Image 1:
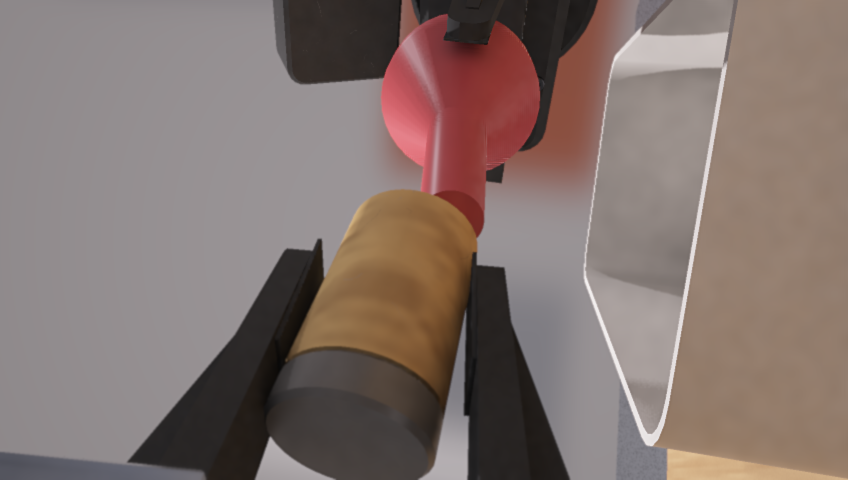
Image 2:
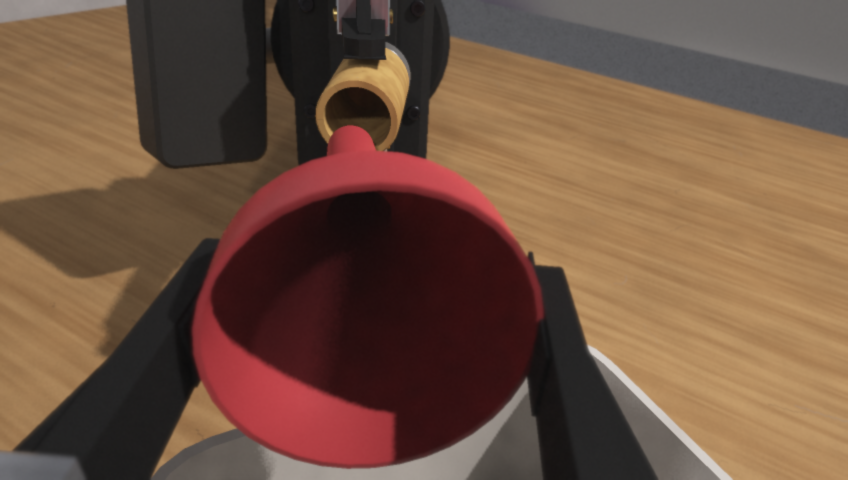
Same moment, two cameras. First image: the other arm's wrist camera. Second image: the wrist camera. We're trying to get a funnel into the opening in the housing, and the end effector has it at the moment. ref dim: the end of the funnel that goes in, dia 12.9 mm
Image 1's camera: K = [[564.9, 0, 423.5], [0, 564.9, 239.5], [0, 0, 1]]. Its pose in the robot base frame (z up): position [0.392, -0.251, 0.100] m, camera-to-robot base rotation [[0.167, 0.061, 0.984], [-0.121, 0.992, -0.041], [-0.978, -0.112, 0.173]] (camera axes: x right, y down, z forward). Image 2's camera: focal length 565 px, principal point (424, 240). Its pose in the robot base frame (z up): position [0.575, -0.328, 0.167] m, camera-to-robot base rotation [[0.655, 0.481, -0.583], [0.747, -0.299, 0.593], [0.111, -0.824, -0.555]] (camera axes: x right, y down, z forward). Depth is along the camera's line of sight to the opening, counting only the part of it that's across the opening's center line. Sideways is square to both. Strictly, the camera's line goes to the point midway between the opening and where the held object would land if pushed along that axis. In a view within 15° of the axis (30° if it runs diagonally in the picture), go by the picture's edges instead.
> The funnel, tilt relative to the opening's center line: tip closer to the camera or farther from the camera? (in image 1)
closer

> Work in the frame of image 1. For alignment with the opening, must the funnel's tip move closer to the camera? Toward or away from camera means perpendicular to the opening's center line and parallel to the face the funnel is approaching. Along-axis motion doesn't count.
no

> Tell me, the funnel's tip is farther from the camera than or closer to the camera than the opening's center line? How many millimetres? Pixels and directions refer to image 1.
closer, 2 mm

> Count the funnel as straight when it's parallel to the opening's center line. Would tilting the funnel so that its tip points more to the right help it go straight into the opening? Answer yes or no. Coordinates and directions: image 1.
no
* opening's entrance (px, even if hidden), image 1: (414, 239)
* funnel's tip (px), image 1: (450, 220)
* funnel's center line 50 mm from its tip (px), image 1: (458, 118)
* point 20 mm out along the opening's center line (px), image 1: (438, 165)
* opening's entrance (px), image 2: (357, 120)
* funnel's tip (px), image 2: (350, 147)
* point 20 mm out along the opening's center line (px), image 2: (341, 157)
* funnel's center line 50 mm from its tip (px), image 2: (364, 252)
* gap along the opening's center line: 5 mm
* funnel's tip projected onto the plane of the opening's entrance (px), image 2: (354, 139)
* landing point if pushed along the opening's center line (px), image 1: (445, 240)
